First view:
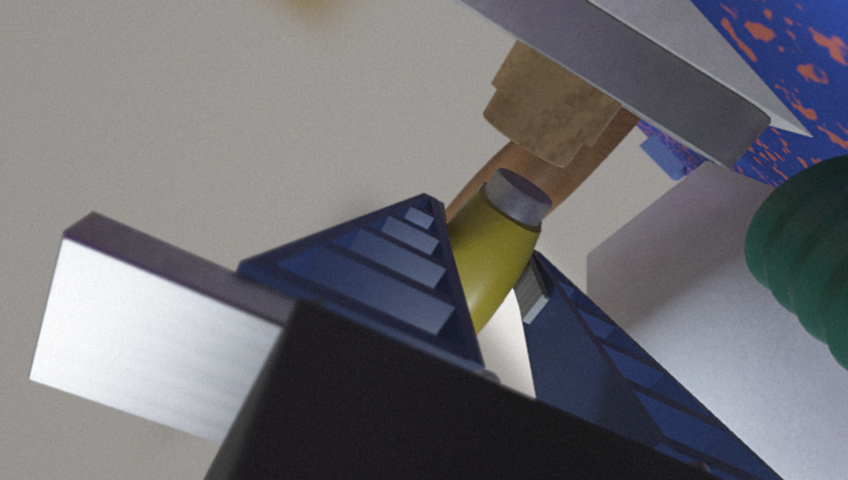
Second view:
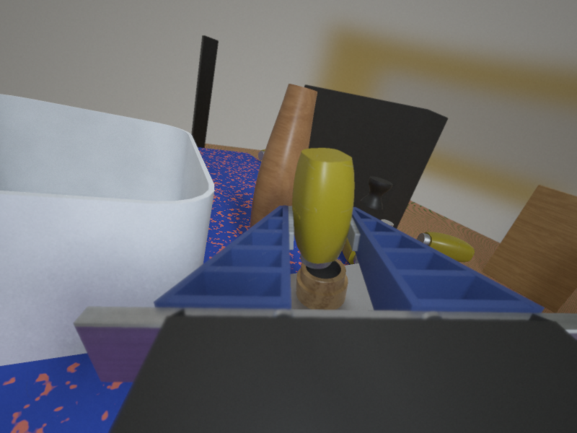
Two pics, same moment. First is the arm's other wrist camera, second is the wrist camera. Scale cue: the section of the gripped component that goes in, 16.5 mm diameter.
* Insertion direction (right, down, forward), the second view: [-0.03, 0.89, 0.46]
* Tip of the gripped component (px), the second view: (316, 259)
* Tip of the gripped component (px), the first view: (525, 185)
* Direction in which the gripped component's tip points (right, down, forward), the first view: [0.49, -0.78, -0.40]
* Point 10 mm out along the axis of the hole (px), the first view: (502, 173)
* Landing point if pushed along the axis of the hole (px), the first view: (546, 156)
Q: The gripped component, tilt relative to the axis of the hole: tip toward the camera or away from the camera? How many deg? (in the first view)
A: 0°
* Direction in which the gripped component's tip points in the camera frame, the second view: [-0.03, 0.89, 0.46]
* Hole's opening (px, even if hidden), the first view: (524, 140)
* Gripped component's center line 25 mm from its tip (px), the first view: (472, 262)
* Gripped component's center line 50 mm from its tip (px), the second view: (324, 164)
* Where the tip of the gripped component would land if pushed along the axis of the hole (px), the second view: (314, 272)
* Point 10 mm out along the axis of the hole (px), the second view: (325, 252)
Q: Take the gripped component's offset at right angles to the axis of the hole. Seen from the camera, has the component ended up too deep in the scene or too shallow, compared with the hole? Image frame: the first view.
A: Too shallow
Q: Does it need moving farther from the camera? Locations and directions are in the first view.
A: Yes.
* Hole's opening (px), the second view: (323, 267)
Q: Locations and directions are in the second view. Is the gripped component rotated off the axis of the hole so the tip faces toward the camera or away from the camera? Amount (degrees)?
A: 0°
